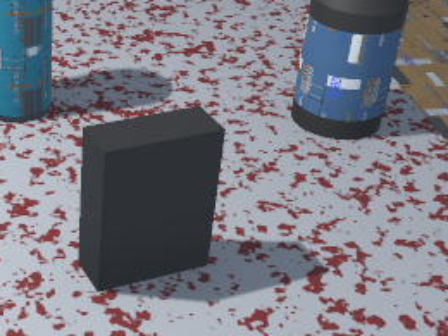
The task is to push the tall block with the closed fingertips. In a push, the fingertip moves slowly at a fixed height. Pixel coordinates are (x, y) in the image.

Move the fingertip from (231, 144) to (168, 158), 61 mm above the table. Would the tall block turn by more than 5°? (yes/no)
yes
